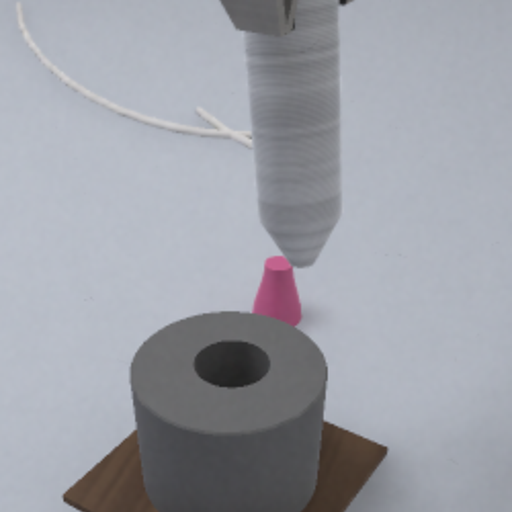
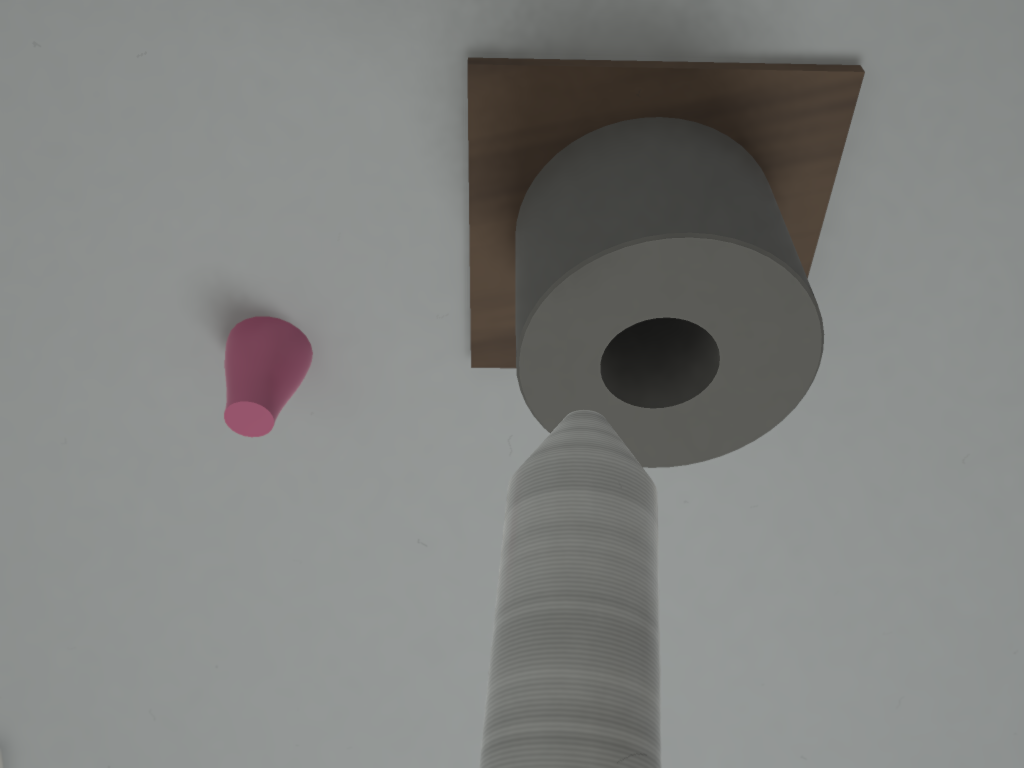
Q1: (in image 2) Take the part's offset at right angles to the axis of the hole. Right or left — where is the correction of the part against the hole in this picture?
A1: Right

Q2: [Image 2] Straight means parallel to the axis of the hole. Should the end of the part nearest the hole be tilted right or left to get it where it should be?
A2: left

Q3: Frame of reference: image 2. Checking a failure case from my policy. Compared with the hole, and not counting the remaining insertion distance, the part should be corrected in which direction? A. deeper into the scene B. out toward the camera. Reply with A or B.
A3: A

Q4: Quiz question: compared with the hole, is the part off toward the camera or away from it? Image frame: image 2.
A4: Toward it

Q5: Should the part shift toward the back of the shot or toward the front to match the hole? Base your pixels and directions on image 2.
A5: Toward the back

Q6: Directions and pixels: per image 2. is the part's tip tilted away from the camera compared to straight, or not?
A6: no

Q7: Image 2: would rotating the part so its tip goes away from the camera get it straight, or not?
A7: yes
